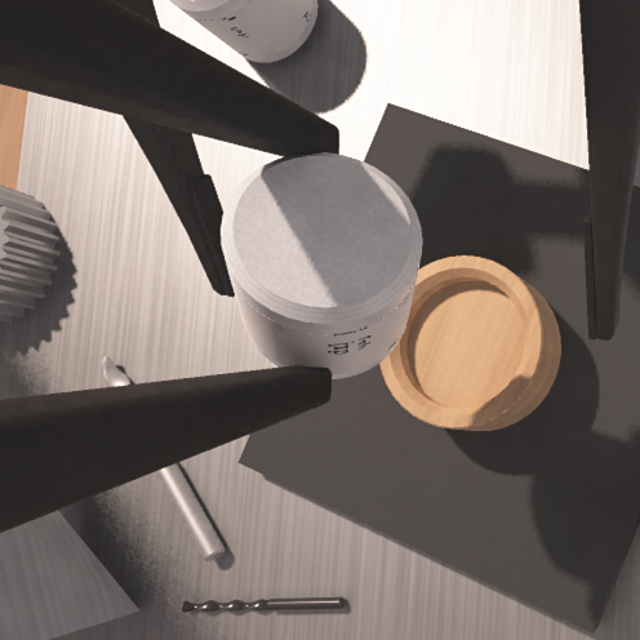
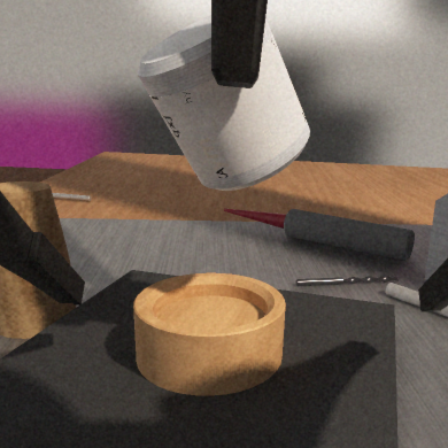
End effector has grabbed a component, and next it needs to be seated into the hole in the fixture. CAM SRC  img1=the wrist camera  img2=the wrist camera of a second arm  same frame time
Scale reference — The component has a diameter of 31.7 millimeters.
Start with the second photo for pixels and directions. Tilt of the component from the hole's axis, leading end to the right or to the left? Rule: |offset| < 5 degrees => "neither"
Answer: Right
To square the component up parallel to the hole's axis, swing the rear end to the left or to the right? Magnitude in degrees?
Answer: Right, 27 degrees
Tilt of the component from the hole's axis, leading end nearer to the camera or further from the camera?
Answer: Further
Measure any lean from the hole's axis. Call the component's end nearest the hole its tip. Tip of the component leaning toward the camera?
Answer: No
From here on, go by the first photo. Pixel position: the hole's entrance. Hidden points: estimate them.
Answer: (458, 341)
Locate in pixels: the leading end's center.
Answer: (327, 307)
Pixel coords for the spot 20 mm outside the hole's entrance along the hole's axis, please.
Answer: (424, 328)
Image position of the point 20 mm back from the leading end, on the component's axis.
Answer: (326, 264)
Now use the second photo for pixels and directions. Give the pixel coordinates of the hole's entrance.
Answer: (211, 299)
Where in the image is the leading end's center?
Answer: (256, 158)
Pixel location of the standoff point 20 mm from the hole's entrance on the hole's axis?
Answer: (211, 233)
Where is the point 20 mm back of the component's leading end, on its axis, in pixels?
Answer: (222, 88)
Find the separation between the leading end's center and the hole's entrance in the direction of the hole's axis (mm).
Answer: 41.0 mm
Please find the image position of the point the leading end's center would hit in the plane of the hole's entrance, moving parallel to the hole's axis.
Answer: (251, 300)
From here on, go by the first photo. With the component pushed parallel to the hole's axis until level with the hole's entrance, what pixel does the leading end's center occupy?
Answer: (414, 337)
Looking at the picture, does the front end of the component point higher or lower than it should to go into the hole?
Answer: lower
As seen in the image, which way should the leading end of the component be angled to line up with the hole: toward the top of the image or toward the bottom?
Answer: top
